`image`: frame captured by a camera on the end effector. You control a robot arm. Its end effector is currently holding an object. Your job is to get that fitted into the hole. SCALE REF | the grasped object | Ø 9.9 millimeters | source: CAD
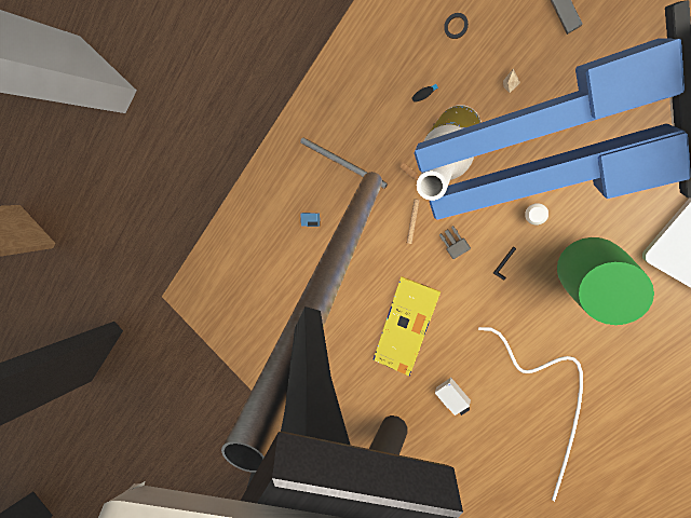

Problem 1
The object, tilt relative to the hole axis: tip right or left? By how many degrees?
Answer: Left, 5.6°
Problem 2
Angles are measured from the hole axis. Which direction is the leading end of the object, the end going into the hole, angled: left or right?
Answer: left
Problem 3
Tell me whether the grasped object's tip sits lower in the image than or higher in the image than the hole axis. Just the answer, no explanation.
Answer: Higher
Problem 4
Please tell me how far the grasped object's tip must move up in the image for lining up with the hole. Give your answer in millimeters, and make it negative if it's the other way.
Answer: -9.5
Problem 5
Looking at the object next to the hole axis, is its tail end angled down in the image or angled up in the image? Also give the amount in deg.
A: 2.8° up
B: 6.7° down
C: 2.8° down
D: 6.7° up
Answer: C
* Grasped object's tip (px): (372, 181)
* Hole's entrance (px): (431, 185)
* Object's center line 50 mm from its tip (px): (350, 229)
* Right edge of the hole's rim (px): (442, 187)
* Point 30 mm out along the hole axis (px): (422, 206)
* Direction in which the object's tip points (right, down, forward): [0.23, -0.52, 0.82]
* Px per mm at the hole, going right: 1.9
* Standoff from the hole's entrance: 29.5 mm
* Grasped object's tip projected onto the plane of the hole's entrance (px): (386, 164)
